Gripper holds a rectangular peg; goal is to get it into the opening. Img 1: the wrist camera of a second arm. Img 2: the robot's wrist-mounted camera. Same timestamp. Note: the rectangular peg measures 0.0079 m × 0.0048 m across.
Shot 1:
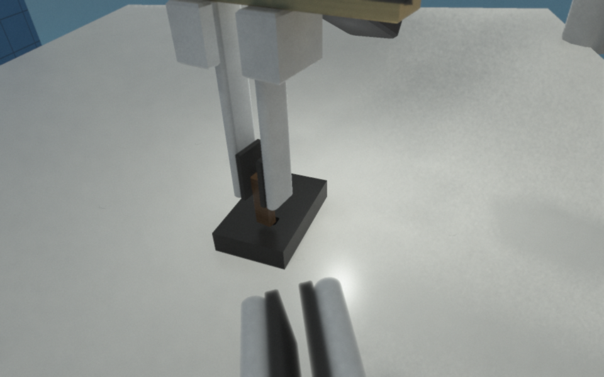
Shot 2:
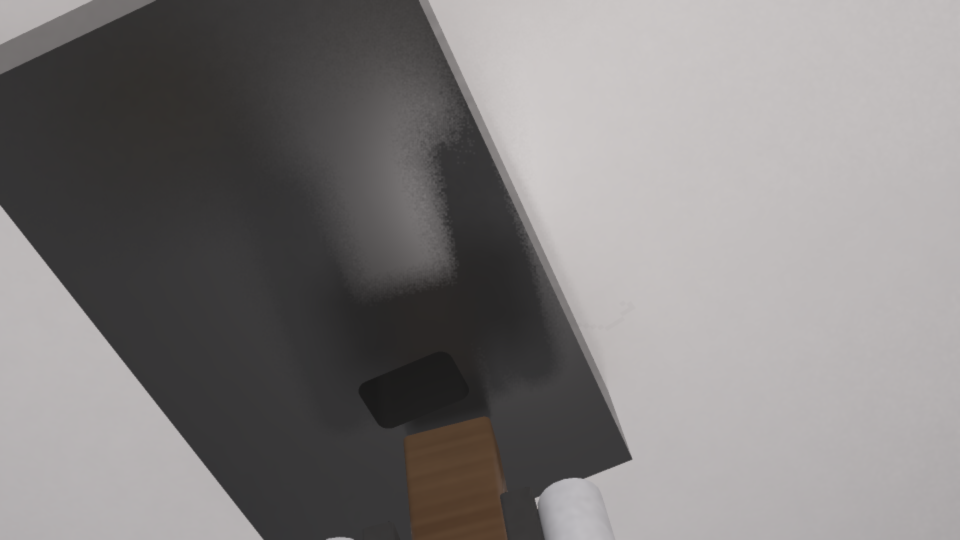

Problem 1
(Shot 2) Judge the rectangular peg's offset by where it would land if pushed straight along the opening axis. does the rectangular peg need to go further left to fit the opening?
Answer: yes
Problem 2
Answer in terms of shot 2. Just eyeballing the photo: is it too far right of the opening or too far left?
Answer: It's too far right.
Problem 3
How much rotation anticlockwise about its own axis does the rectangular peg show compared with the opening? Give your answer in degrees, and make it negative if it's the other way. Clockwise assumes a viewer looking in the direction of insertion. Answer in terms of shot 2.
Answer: -10
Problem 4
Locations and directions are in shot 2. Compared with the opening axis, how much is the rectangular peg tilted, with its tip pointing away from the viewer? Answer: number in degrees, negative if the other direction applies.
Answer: -1
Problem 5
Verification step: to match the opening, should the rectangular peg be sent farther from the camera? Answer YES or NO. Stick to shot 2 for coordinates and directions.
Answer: NO
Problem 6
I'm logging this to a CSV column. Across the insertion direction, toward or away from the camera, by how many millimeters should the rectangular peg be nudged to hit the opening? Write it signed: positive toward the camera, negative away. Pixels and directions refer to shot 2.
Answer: 4
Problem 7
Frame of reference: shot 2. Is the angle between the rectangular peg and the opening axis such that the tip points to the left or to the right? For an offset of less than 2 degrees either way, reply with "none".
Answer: none
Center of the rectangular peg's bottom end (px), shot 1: (266, 221)
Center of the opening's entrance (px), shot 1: (268, 219)
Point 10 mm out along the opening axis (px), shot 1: (267, 202)
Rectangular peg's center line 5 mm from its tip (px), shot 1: (265, 212)
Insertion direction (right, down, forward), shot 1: [0.03, 0.81, 0.59]
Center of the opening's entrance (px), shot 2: (414, 390)
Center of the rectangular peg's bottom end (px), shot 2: (451, 445)
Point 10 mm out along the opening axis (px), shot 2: (421, 466)
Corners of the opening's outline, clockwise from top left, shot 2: (353, 386), (446, 347), (473, 395), (383, 432)
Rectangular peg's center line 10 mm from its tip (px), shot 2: (463, 529)
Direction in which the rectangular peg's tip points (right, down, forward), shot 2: [-0.12, -0.53, 0.84]
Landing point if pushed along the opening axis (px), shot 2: (448, 423)
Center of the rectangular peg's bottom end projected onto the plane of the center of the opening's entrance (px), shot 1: (266, 226)
